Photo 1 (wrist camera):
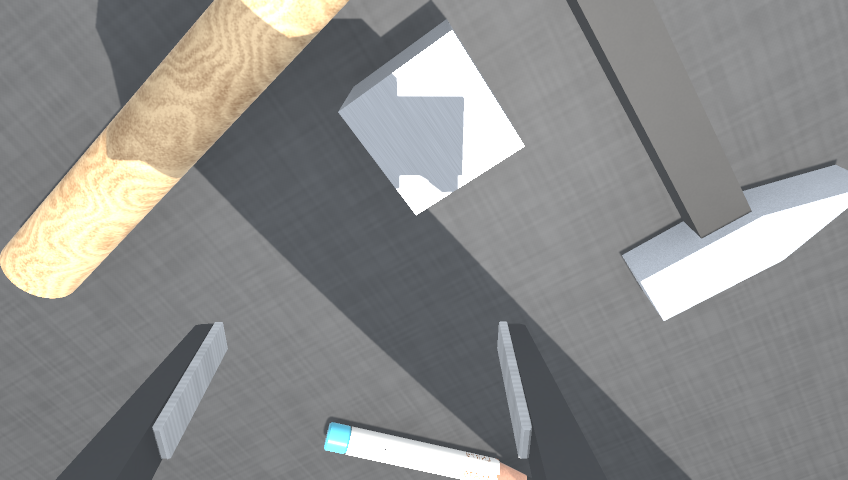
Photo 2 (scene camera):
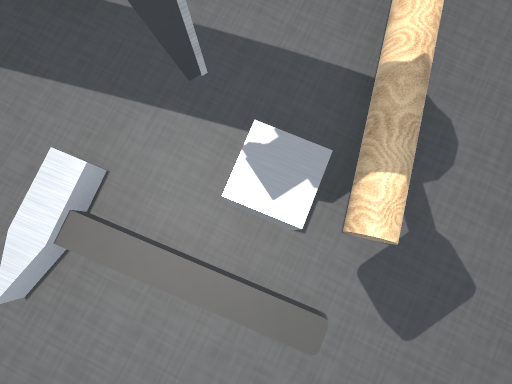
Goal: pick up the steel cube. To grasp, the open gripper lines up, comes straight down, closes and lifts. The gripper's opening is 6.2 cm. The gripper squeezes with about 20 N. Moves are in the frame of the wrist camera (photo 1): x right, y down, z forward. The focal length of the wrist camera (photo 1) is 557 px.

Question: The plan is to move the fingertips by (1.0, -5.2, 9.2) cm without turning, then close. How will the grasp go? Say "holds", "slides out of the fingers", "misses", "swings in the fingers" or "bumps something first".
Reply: slides out of the fingers

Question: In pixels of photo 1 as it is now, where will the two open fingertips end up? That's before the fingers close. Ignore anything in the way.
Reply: (335, 161) and (493, 161)

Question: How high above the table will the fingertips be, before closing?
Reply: 1.7 cm

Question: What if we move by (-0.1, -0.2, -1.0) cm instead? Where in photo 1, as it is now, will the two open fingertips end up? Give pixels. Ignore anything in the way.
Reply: (201, 332) and (497, 331)
